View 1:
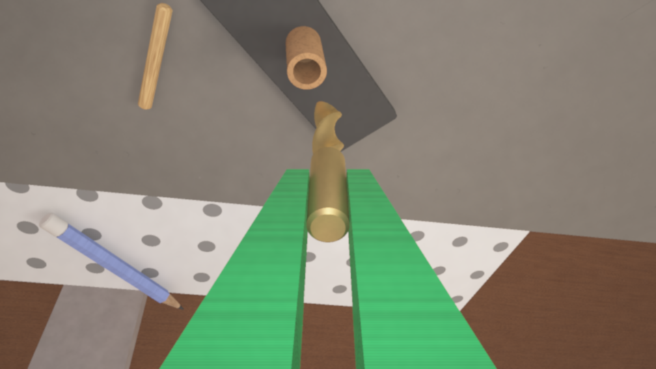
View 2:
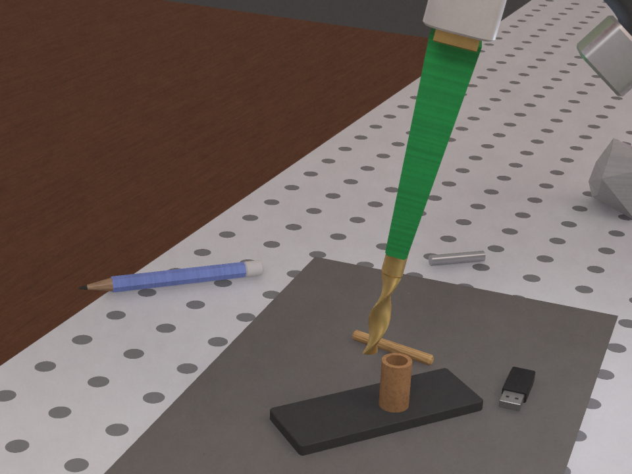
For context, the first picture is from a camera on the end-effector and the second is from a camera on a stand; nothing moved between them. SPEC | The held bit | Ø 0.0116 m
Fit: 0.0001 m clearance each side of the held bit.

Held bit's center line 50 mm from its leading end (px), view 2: (393,267)
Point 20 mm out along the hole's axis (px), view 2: (399,327)
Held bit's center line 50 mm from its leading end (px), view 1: (327,166)
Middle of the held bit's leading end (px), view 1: (327,109)
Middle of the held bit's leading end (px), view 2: (370,352)
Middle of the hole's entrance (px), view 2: (397,360)
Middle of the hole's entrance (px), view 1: (307,71)
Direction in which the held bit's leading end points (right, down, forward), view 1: [0.00, -0.53, 0.85]
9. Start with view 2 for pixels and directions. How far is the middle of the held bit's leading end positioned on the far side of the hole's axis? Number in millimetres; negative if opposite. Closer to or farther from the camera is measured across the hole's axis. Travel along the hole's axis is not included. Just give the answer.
-7
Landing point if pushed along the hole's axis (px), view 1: (326,100)
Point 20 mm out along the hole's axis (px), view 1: (310,96)
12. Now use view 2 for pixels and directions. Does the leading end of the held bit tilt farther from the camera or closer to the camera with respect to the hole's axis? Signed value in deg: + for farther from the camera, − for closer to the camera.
-5
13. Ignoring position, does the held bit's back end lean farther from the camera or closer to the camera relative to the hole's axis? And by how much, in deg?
Farther, 5 degrees
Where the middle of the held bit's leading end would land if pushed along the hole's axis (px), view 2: (369,365)
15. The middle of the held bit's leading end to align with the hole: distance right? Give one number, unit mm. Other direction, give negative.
15
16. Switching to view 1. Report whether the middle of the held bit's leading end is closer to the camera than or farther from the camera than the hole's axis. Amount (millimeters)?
Farther, 15 mm
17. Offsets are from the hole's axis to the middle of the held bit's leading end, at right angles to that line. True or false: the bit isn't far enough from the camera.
False
